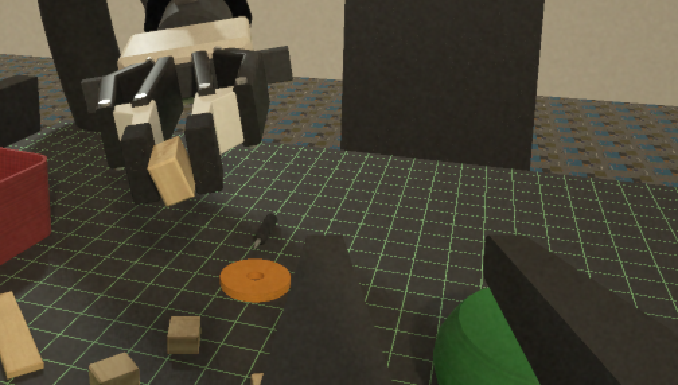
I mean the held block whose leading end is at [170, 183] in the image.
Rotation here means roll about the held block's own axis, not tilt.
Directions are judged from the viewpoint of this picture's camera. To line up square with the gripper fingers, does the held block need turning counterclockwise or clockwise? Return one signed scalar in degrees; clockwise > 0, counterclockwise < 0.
+13.5
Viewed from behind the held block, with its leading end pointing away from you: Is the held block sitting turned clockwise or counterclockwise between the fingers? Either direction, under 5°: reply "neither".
Clockwise
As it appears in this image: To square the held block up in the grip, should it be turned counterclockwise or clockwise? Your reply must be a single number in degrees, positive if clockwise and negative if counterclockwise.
+13.5
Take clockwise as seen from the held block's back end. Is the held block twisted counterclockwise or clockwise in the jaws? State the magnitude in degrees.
13.5° clockwise
